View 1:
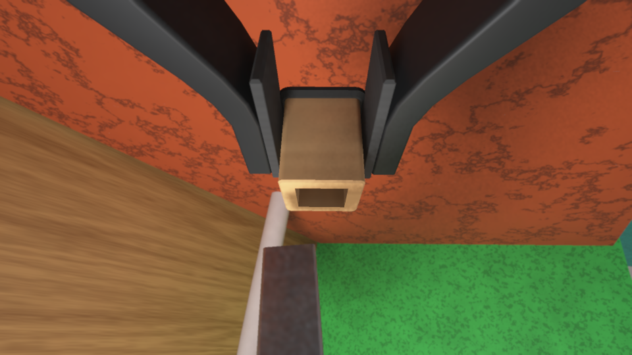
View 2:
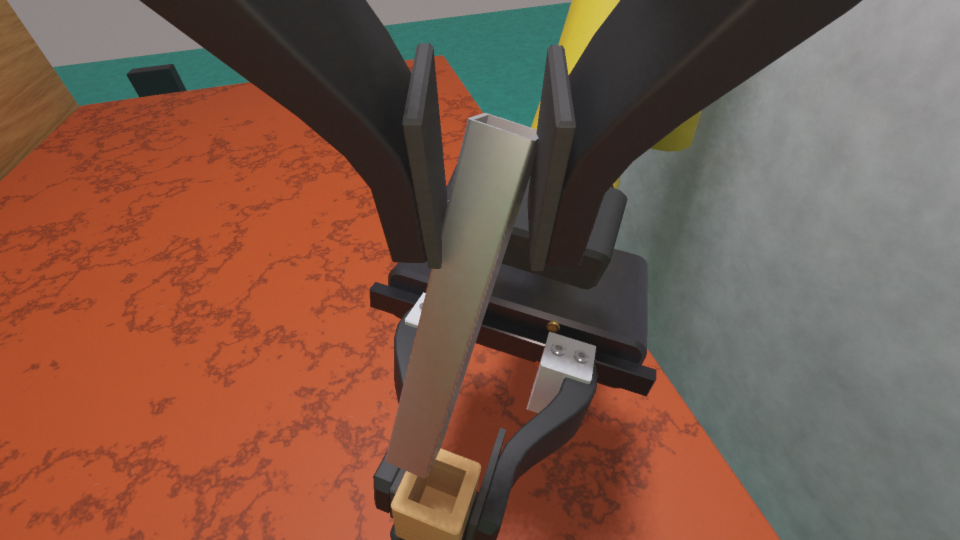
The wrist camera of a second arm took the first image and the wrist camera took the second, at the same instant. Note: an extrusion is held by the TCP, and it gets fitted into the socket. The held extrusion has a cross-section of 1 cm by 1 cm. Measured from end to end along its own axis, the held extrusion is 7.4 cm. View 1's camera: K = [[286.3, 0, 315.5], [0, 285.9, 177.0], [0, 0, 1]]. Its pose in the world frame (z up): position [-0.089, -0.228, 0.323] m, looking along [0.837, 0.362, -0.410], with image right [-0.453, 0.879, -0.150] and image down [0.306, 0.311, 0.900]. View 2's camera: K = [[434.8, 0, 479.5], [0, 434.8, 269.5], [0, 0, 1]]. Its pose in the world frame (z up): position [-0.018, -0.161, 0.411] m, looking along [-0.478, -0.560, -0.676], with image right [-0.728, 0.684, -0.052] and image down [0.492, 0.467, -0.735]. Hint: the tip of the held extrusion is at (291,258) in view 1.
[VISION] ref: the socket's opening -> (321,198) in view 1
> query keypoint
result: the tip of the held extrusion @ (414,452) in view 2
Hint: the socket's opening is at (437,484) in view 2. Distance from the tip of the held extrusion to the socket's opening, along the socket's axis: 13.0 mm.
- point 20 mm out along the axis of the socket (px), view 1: (320,295)
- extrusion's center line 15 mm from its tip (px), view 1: (292,341)
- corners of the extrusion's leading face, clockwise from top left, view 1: (262,247), (315,243), (316,267), (269,271)
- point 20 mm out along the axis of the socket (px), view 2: (439,448)
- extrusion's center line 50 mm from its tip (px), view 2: (468,262)
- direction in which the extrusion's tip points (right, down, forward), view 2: [-0.26, 0.85, 0.46]
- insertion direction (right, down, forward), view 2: [-0.08, 0.72, 0.69]
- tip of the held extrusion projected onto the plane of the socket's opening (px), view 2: (415,475)
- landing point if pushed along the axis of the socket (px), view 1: (294,198)
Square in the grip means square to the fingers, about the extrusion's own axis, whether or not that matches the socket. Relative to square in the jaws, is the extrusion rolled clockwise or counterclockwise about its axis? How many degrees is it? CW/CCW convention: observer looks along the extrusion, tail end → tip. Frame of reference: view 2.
clockwise, 15°
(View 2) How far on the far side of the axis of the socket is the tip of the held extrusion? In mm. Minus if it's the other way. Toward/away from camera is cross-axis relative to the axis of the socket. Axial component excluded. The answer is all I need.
+2
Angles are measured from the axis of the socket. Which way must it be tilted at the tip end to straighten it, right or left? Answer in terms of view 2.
right
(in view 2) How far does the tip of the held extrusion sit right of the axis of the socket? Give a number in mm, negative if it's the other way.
-5
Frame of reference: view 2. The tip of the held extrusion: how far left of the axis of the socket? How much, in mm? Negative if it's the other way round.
+5
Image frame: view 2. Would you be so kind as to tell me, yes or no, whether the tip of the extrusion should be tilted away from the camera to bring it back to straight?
Yes
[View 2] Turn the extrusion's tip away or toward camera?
away
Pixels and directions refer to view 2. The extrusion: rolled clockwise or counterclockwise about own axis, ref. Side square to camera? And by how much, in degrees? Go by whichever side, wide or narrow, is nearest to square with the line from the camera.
clockwise, 10°
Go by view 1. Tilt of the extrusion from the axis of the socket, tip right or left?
left
